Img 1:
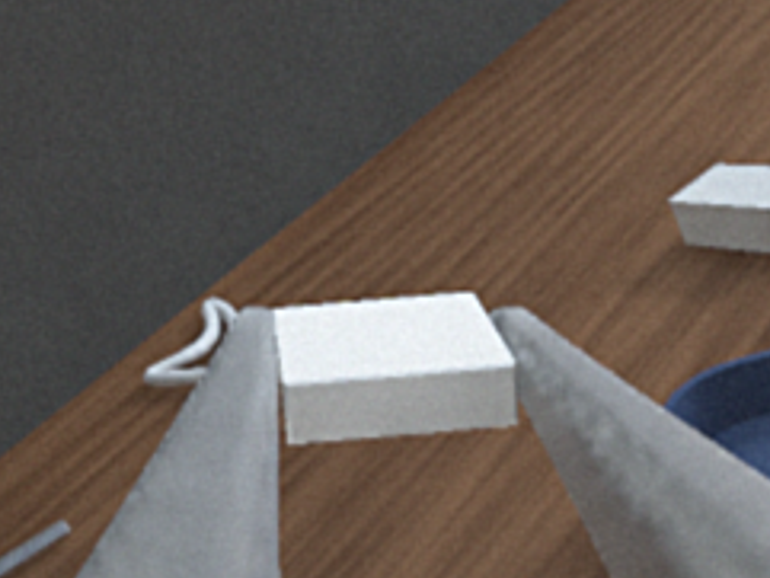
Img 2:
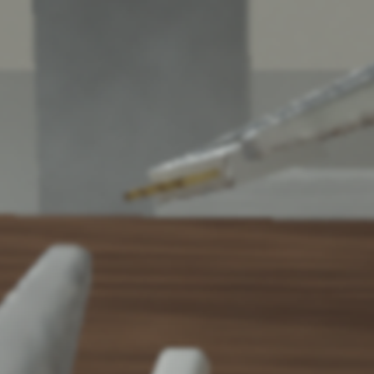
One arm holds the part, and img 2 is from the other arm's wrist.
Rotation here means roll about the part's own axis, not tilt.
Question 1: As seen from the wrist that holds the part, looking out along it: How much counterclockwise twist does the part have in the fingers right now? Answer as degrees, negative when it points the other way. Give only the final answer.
4

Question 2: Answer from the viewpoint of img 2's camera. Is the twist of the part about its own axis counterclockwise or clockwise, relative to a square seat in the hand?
clockwise

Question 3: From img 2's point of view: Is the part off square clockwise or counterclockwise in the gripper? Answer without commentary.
clockwise

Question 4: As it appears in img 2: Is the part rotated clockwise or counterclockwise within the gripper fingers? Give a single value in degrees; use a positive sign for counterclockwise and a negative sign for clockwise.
-4
